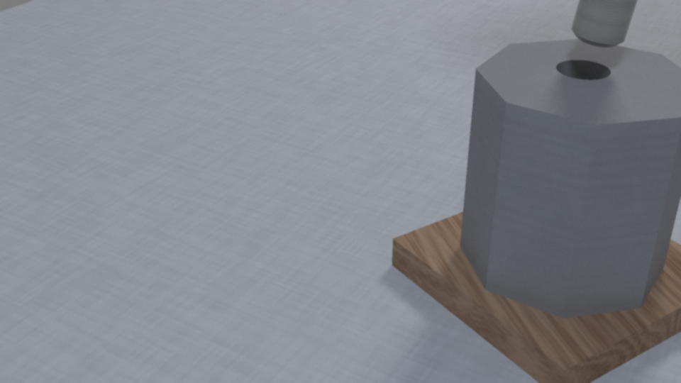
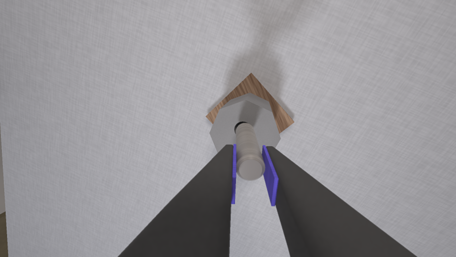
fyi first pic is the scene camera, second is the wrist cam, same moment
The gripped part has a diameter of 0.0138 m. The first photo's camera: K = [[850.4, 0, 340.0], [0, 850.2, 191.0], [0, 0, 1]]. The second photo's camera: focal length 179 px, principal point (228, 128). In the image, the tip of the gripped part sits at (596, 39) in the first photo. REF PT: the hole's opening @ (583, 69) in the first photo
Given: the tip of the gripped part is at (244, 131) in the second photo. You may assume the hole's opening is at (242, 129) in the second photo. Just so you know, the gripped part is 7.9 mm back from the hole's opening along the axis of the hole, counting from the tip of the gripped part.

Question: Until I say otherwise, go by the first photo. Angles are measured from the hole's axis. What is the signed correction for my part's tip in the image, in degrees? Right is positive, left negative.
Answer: 7°

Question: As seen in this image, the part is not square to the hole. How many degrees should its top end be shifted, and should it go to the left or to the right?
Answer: 7 degrees, to the left

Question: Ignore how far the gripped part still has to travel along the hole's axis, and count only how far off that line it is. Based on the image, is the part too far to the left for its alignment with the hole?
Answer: No

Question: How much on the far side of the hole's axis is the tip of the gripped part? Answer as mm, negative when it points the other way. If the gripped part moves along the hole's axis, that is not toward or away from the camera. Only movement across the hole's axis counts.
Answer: 1.9
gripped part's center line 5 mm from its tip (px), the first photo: (601, 21)
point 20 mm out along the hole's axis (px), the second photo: (240, 138)
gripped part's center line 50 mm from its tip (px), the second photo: (249, 163)
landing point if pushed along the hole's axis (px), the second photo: (245, 128)
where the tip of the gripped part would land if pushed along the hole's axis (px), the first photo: (591, 67)
